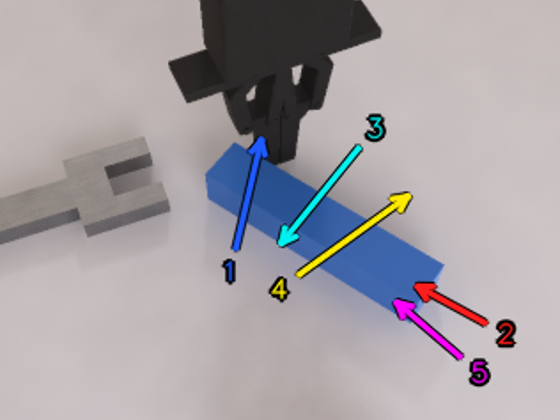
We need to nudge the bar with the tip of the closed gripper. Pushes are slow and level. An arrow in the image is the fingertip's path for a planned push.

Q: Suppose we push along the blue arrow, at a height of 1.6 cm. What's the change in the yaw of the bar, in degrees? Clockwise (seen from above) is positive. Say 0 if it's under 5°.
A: 31
